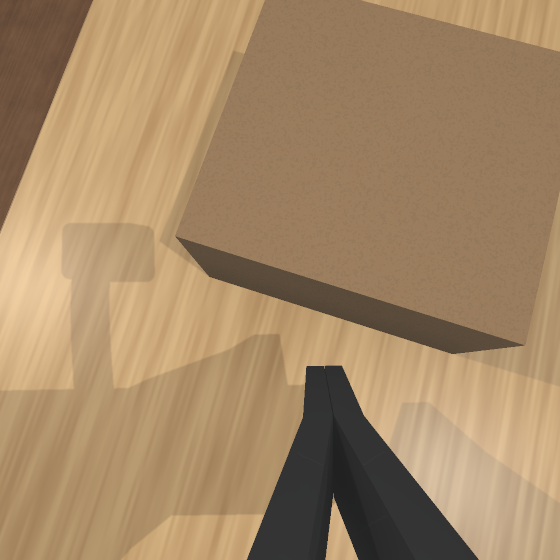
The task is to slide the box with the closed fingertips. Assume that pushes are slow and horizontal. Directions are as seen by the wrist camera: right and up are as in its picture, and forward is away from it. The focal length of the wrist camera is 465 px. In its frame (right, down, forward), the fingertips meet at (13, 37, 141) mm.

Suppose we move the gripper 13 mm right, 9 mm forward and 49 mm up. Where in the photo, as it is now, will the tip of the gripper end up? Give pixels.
(361, 243)

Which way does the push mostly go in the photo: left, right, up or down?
up

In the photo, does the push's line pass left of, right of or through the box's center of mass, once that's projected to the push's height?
Through it

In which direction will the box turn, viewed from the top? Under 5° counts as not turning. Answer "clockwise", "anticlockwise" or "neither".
neither

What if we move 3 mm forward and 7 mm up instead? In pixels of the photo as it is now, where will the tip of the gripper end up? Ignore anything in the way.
(323, 375)

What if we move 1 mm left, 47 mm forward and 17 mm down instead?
(311, 411)

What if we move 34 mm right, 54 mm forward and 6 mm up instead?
(392, 352)

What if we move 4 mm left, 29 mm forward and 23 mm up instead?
(307, 318)

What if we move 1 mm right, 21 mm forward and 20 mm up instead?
(322, 327)

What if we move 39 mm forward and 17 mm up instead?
(314, 331)
